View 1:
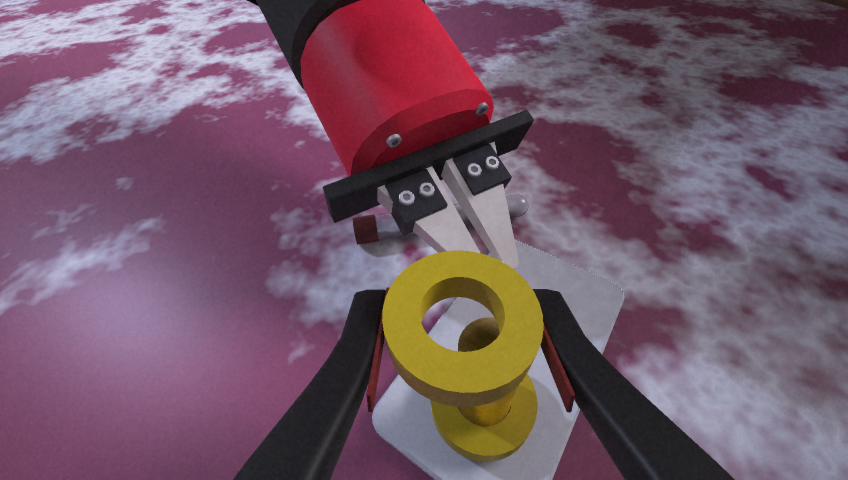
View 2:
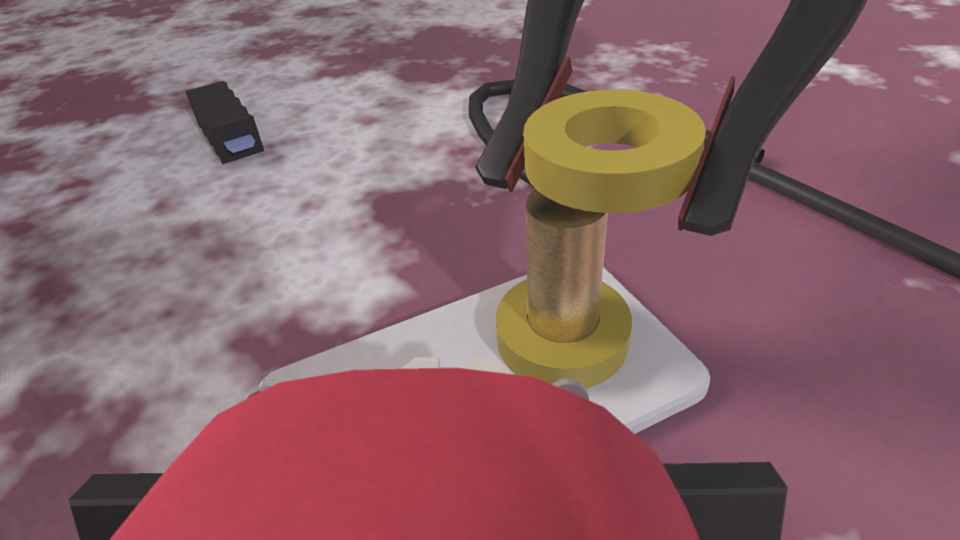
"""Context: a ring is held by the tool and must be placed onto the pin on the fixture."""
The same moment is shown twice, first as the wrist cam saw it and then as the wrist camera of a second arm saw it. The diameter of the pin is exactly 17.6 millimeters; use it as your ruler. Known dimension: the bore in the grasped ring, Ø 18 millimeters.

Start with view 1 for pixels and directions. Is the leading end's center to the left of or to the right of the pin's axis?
Left
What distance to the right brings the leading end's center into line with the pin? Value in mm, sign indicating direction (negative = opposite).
8.3
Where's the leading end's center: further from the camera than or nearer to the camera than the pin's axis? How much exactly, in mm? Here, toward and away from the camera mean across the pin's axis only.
2.6 mm nearer
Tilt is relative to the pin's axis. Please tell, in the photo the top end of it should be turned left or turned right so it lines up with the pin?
left
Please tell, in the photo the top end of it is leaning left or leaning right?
right
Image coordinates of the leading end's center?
(459, 330)
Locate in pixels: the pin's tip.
(492, 348)
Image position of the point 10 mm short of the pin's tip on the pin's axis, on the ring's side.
(496, 328)
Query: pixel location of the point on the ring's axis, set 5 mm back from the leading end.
(461, 319)
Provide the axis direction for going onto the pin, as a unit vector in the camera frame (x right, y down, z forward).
[0.05, 0.66, 0.75]
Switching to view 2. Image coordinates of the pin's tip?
(566, 203)
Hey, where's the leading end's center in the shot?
(610, 165)
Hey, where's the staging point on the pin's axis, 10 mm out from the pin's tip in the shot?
(568, 162)
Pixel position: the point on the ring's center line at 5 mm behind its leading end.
(611, 142)
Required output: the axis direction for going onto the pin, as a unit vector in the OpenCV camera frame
[0.06, 0.76, 0.65]
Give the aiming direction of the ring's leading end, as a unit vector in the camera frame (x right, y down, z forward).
[0.08, 0.77, 0.63]
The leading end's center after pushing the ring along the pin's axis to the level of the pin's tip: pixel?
(606, 211)
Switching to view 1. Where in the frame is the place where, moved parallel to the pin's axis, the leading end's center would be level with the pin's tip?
(458, 351)
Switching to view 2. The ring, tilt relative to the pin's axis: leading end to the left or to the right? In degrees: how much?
2 deg right
